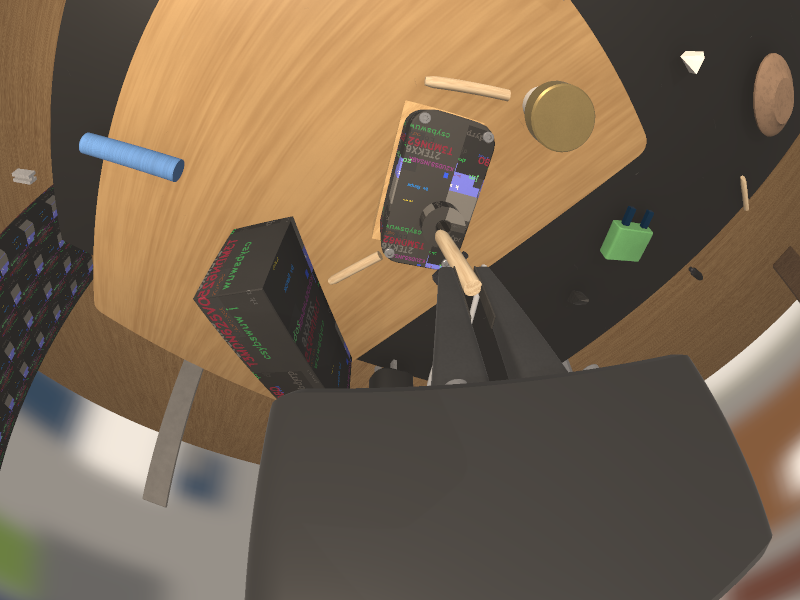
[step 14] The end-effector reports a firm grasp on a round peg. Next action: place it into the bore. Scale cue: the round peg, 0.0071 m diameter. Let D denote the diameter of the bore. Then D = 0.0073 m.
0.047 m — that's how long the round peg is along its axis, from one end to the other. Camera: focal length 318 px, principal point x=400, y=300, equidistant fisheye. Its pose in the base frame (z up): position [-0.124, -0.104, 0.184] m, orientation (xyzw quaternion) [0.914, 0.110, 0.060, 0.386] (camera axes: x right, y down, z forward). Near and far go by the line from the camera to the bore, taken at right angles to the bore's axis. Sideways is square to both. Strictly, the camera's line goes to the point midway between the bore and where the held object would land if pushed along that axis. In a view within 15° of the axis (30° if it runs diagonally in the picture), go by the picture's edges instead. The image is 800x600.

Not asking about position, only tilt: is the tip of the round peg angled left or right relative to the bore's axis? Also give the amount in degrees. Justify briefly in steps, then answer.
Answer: Tip at x=440, y=234
30 mm back along its center line: x=459, y=264
If it were straight, that would be at x=454, y=262
The difference has a component of 3.4 px right
At about 2.45 px/mm, that's 3.4 / 2.45 = 1.4 mm
Its tail end leans asin(1.4 / 30) = 3° that way, so its tip points left
So: 3° left
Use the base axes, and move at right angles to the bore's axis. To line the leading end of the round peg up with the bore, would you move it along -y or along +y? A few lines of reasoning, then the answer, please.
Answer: Move right ≈ 3.1 mm, along [0.73, 0.66, -0.15]
Move to the far side ≈ -1.4 mm, along [0.68, -0.72, 0.16]
y: 3.1 × 0.66 + -1.4 × -0.72 = 3.1 mm
So: +y
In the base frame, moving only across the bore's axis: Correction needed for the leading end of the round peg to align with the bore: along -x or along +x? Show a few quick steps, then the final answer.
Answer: Move right ≈ 3.1 mm, along [0.73, 0.66, -0.15]
Move to the far side ≈ -1.4 mm, along [0.68, -0.72, 0.16]
x: 3.1 × 0.73 + -1.4 × 0.68 = 1.3 mm
So: +x
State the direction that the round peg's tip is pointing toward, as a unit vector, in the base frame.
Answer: [-0.08, -0.20, -0.98]
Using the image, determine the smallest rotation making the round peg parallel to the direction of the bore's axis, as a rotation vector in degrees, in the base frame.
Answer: [-1, -4, 1]
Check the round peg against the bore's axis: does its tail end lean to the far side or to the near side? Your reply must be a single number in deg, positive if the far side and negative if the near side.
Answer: 4
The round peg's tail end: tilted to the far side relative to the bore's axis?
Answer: Yes
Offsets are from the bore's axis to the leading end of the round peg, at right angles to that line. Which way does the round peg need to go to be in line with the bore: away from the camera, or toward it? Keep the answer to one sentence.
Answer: It needs to go toward the camera.
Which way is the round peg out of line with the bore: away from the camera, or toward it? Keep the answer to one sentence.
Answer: It is out of line away from the camera.
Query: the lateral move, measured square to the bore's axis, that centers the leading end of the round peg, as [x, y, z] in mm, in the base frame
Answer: [1.3, 3.1, -0.7]
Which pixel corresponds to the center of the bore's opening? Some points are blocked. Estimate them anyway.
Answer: x=444, y=228
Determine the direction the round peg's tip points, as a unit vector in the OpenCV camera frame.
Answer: [-0.15, -0.58, 0.80]
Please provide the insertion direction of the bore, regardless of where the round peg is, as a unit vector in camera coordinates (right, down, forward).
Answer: [-0.08, -0.56, 0.83]
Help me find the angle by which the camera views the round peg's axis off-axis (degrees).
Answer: 29
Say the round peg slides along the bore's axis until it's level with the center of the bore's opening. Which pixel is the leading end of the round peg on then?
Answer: x=439, y=233
